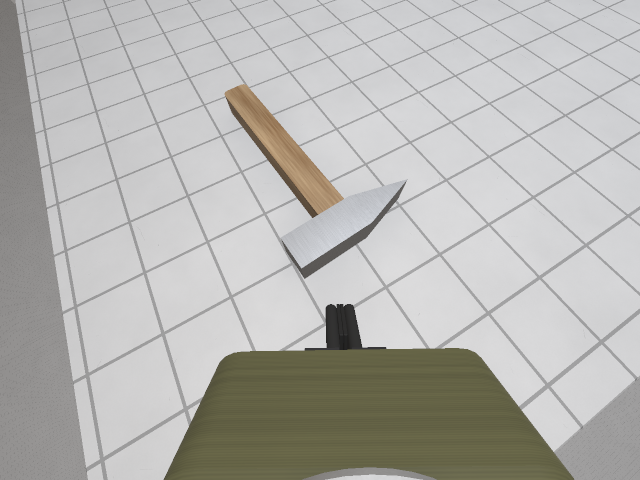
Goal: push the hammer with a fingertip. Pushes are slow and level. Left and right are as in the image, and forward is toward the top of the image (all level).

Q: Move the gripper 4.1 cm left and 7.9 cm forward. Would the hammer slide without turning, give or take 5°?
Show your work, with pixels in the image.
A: The push goes from (339, 317) to (285, 214).
In the image, it goes mostly up.
The center of mass is at (333, 220). Projected to the push's height, it's at (333, 214).
The push's line passes left of the center of mass.
Pushing up, left of the center of mass, turns it clockwise.
Answer: No

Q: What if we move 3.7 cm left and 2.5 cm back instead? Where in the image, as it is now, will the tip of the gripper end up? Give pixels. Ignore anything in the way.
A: (282, 359)
